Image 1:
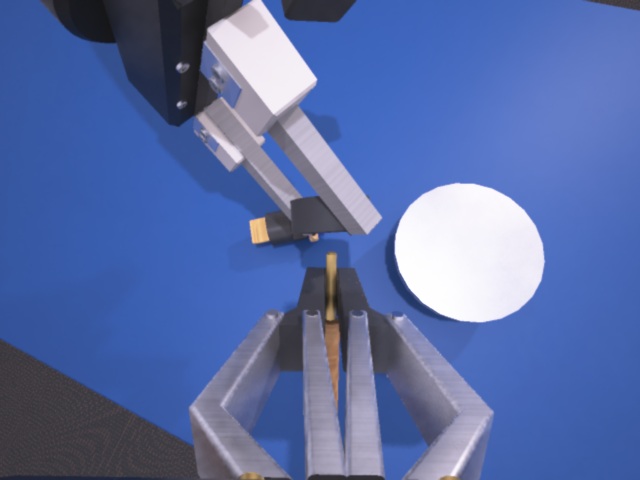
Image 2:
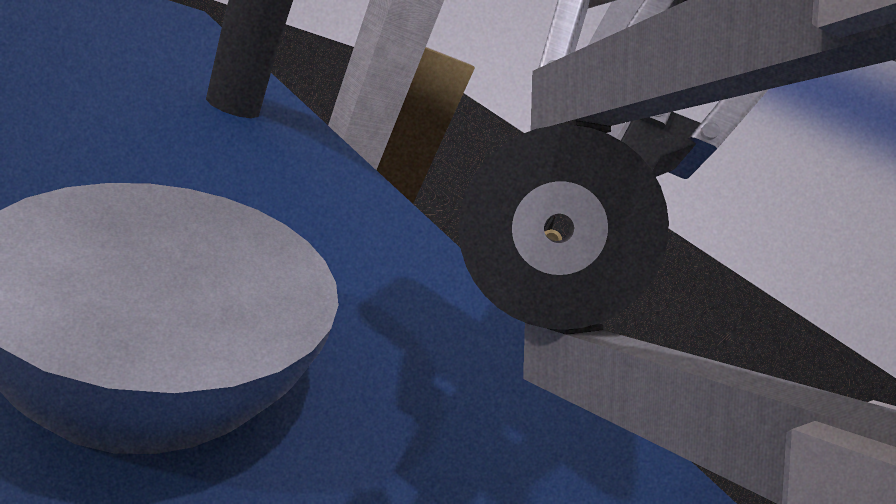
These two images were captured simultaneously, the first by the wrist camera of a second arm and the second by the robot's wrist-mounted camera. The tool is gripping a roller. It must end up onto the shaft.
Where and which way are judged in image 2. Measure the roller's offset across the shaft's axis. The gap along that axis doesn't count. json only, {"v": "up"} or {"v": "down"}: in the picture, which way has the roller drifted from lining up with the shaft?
{"v": "up"}
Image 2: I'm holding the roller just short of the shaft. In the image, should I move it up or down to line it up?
down
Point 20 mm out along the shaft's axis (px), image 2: (553, 226)
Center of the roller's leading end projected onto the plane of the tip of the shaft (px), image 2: (555, 235)
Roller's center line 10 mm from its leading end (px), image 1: (330, 212)
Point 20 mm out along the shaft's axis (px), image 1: (332, 214)
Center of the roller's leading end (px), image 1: (331, 232)
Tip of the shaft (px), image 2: (551, 239)
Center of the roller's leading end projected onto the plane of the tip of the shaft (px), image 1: (331, 252)
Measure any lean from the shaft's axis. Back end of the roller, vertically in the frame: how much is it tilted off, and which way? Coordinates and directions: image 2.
9°, down
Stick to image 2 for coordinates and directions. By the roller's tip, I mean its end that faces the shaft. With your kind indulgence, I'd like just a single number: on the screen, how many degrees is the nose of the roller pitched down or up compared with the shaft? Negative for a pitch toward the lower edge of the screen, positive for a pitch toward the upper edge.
+9°
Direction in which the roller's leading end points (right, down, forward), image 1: [0.06, 1.00, 0.03]
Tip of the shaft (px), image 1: (331, 252)
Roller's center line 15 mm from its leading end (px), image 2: (558, 228)
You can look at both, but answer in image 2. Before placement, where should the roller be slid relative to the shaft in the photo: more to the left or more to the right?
It should be slid more to the left.
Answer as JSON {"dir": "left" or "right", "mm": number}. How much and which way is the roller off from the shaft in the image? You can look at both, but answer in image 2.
{"dir": "right", "mm": 1.0}
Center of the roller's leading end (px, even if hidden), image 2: (556, 228)
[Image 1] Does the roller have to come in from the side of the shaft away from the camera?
No
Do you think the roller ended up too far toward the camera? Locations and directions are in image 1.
Yes
